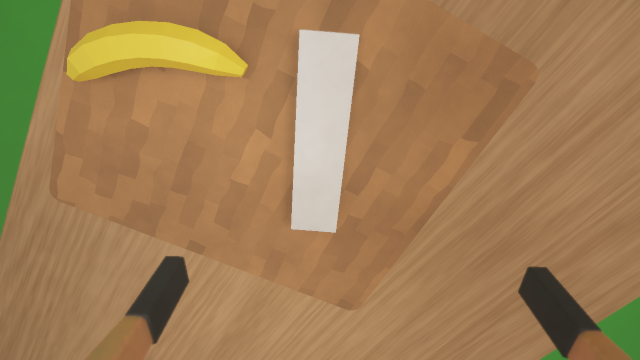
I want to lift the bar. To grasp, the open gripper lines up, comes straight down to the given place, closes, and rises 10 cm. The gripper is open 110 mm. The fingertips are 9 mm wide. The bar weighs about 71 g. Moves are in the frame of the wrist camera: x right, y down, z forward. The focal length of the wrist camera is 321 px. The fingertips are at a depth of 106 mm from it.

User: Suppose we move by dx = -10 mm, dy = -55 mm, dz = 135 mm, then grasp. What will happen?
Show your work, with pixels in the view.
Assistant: Open fingertips: (248, 146) and (395, 149)
Their height above the table: 19 mm
Way in: clear.
Between the pads: nothing. They close 6 mm short of it.
Answer: The fingers miss it, and close on air.

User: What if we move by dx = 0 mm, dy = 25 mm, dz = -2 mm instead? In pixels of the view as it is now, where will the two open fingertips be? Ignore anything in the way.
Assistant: (184, 347) and (526, 358)

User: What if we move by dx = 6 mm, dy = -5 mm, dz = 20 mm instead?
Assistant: (223, 242) and (504, 250)

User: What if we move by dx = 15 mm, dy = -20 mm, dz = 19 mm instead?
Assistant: (245, 204) and (528, 212)

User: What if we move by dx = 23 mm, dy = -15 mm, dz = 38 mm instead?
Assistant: (272, 212) and (518, 218)

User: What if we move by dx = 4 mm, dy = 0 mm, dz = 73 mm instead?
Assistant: (249, 232) and (446, 238)
